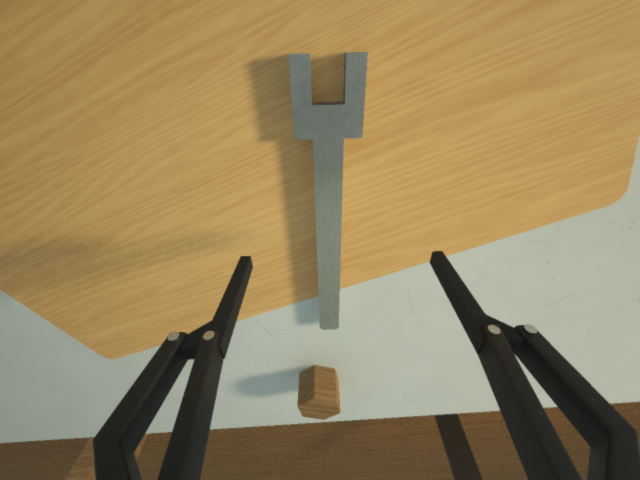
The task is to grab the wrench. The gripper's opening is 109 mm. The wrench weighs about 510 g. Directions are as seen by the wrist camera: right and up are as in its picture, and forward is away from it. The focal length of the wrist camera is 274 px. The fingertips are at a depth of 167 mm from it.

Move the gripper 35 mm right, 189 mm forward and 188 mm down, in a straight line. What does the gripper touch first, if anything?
The hexagonal block

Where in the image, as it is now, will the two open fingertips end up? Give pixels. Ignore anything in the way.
(314, 395) and (398, 393)

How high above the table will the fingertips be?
17 mm
